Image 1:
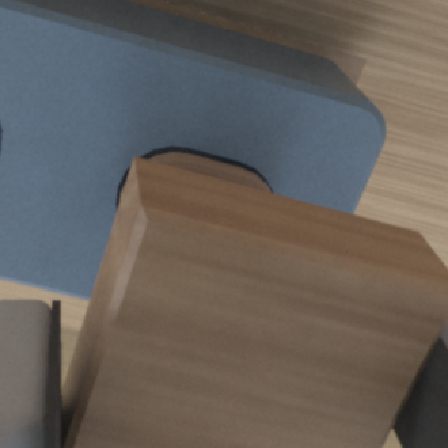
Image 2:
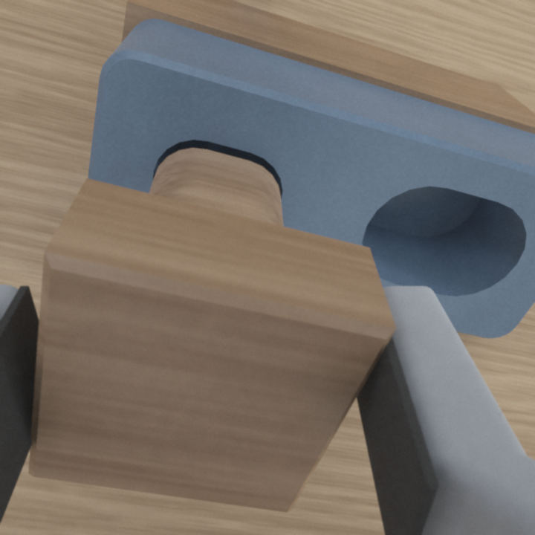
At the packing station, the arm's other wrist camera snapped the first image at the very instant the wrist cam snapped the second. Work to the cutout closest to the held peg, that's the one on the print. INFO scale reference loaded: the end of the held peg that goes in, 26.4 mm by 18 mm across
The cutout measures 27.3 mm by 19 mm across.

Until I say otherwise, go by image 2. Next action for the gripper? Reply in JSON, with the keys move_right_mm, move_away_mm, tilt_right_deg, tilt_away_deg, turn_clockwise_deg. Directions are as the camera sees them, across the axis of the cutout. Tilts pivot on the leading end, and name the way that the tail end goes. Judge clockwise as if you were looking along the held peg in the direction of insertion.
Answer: {"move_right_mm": 0.0, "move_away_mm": -0.2, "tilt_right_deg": 0, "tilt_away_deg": 0, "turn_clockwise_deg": 0}

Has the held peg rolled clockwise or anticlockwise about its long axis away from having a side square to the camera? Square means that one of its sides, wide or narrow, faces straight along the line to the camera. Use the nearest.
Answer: clockwise

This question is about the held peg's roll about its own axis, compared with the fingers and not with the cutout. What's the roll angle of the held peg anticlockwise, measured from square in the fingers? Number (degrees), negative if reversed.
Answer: -15
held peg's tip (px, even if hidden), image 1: [197, 208]
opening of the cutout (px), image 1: [196, 207]
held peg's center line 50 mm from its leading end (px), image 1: [239, 360]
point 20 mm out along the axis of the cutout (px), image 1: [209, 256]
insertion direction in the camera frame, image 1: [0.00, -0.48, 0.88]
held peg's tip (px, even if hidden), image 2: [218, 191]
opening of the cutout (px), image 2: [218, 188]
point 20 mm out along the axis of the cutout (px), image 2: [212, 239]
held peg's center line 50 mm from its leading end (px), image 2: [197, 368]
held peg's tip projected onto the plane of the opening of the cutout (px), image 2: [218, 189]
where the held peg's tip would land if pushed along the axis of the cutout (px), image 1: [196, 205]
